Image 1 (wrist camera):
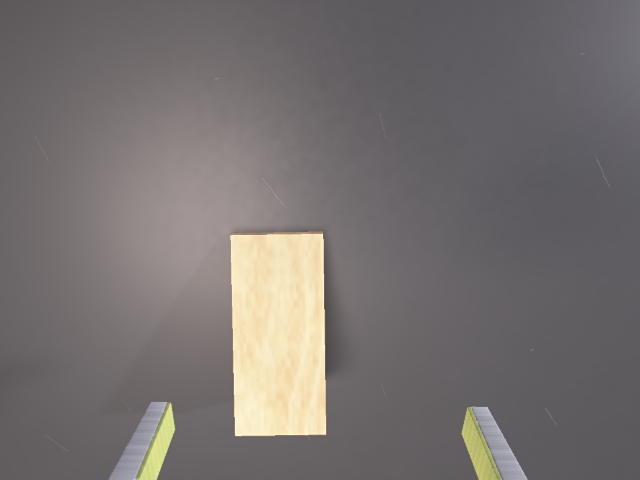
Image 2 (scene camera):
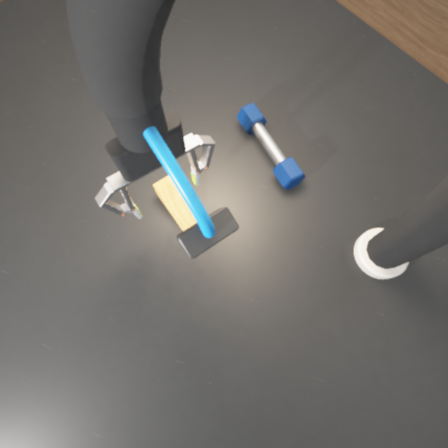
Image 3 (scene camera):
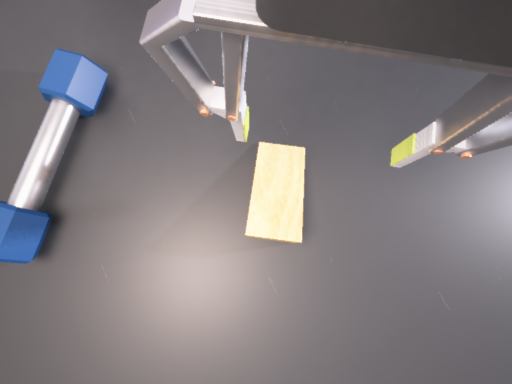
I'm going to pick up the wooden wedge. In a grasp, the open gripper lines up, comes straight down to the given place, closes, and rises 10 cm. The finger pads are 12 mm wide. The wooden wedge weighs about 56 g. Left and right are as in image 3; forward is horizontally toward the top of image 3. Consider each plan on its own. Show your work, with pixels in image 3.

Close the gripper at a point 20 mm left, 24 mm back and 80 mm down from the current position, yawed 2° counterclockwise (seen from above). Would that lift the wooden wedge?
Open fingertips: [227, 192] and [331, 207]
Their height above the table: 9 mm
Way in: clear.
The fingers overlap it by 19 mm from their tips.
Width at the pads: 45 mm
Once gripped, the pads press on it head-on.
Weight: about 56 g
Center of mass: [275, 202], 4 mm horizontally from the middle of where it's gripped
The pads can hold that.
Answer: Yes.

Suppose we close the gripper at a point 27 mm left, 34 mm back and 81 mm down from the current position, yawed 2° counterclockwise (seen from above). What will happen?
Open fingertips: [220, 203] and [324, 218]
Their height above the table: 9 mm
Way in: clear.
The fingers overlap it by 24 mm from their tips.
Width at the pads: 44 mm
Once gripped, the pads press on it head-on.
Weight: about 56 g
Center of mass: [275, 202], 7 mm horizontally from the middle of where it's gripped
The pads can hold that.
Answer: It's held firmly, and lifts cleanly.

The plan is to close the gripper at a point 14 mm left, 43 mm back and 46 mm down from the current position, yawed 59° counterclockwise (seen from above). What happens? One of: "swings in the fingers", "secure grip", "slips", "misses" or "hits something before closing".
Open fingertips: [250, 263] and [328, 171]
Their height above the table: 44 mm
Way in: clear.
Between the pads: nothing. They close 4 mm short of it.
Answer: misses
